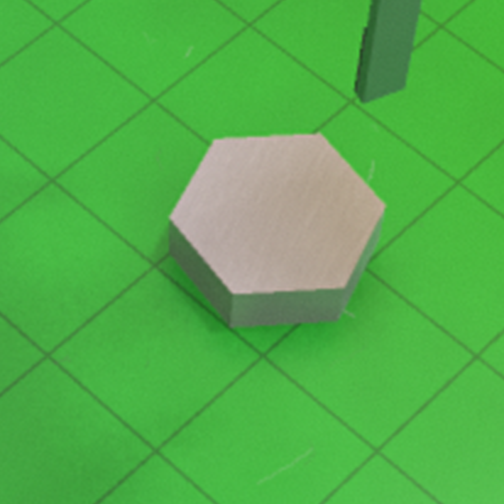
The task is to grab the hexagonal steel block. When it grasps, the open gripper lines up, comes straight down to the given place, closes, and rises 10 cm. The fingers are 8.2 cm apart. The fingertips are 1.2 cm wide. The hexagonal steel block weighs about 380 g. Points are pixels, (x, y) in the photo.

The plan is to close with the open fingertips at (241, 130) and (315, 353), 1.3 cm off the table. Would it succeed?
Yes.
